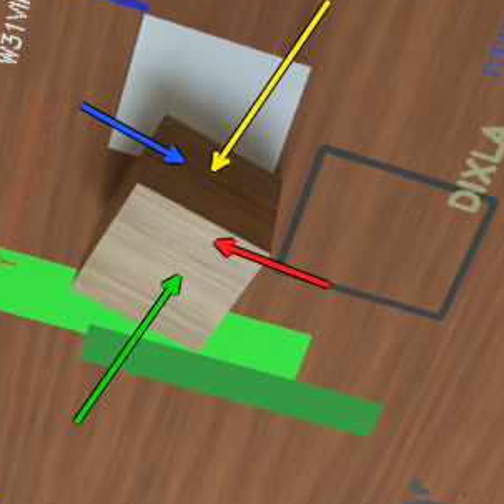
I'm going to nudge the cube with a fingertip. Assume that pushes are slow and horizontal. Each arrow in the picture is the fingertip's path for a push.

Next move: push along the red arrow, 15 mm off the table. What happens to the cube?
It slides along with almost no turn.
